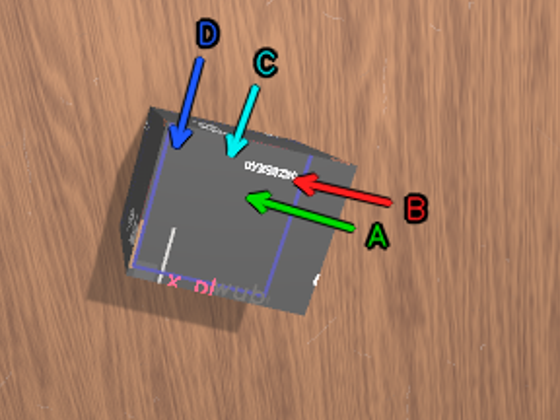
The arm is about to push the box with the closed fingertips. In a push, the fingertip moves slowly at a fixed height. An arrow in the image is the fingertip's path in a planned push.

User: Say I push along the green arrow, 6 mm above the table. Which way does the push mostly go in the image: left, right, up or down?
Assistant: left

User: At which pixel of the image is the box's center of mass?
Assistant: (219, 200)

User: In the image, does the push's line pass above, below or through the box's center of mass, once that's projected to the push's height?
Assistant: Through it

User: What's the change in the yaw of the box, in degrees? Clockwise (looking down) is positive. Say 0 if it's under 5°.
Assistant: 0
